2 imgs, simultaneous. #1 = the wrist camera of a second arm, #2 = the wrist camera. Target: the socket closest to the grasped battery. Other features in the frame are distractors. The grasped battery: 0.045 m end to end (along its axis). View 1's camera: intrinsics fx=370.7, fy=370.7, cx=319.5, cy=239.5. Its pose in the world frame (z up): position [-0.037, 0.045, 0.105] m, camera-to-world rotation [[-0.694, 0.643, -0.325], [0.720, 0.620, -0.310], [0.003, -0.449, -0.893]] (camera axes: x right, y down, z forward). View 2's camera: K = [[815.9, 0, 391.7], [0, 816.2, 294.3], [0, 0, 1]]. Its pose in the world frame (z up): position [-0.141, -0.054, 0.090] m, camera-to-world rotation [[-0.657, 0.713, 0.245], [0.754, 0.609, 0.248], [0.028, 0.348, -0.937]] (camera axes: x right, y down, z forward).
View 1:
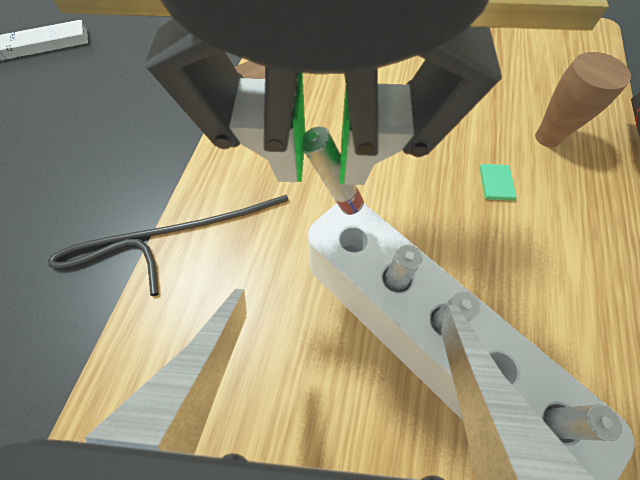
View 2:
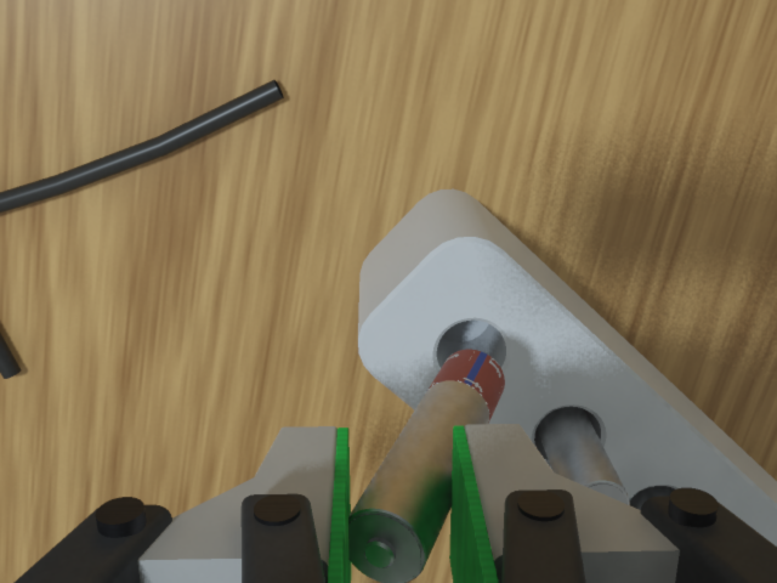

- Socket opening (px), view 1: (353, 238)
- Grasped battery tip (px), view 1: (352, 204)
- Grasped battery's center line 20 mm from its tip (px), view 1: (337, 178)
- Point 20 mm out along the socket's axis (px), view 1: (357, 217)
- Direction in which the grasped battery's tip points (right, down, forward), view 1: [0.35, 0.41, 0.84]
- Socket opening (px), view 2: (472, 354)
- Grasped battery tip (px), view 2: (473, 377)
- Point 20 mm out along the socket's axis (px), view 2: (486, 404)
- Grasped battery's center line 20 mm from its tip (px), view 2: (439, 441)
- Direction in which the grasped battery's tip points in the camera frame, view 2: [0.33, -0.36, 0.87]
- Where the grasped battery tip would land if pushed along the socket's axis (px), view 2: (459, 327)
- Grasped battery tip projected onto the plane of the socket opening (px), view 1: (348, 228)
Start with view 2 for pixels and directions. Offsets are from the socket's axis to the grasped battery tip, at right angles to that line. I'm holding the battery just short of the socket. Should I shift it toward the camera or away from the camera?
I should shift it away from the camera.
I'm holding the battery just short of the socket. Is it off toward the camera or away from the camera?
It's off toward the camera.
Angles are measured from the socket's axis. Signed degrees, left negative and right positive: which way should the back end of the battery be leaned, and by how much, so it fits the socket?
+20°
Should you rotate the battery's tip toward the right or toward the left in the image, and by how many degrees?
Toward the left, 20°
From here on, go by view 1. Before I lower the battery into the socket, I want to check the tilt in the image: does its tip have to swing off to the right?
No
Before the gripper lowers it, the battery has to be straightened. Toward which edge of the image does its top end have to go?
Right
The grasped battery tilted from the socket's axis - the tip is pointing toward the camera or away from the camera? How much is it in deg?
5° away
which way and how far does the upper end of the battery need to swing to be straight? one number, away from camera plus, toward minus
+5°
